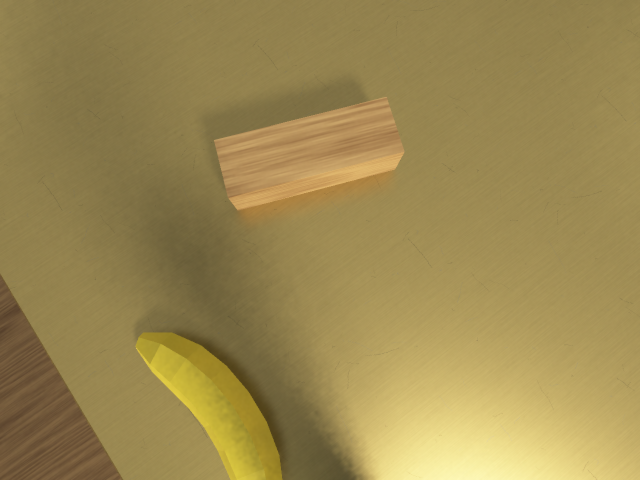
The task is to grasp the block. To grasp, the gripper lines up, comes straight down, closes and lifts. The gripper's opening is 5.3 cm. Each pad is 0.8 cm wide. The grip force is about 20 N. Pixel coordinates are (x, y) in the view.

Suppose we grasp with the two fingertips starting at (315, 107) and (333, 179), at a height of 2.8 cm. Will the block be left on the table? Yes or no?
No
